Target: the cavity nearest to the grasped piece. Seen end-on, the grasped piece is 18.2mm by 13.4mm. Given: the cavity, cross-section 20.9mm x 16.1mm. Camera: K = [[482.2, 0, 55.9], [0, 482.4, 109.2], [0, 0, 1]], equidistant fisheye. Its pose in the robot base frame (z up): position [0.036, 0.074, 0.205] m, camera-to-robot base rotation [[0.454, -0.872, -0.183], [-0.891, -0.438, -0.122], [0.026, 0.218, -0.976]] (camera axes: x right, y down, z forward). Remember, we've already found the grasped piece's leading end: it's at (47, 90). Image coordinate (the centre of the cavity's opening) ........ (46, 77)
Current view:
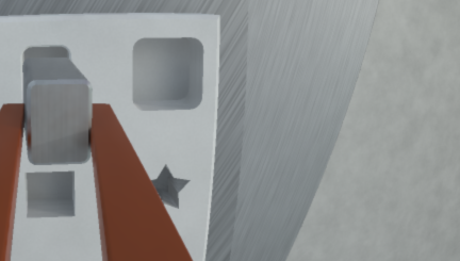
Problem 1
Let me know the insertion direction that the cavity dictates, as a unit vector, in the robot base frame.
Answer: [0.00, 0.00, -1.00]
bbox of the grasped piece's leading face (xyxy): [25, 59, 69, 120]
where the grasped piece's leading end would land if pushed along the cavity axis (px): (46, 72)
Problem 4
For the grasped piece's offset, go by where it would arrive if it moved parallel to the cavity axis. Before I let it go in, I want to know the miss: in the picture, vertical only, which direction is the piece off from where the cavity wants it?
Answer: Up
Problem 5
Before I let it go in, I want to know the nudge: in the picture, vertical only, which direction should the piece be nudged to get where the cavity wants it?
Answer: Down
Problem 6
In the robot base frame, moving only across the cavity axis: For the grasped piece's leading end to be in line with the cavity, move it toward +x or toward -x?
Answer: -x
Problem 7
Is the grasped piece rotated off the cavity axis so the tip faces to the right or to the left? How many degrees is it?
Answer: 4° left
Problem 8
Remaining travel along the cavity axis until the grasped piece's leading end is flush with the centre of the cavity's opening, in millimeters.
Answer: Unclear when looking along the axis: roughly 24 to 42 mm. A side view would help.
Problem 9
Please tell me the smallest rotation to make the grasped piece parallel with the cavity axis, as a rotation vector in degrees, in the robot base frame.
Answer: [-4, 0, 0]
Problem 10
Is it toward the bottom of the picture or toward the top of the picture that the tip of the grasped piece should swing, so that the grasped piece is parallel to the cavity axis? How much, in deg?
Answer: 1° down
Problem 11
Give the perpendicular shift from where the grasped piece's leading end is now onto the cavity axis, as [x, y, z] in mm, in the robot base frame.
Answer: [-1.4, -0.7, 0.0]
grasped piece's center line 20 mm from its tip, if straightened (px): (48, 105)
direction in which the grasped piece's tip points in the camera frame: [-0.09, -0.24, 0.97]
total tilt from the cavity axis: 4°
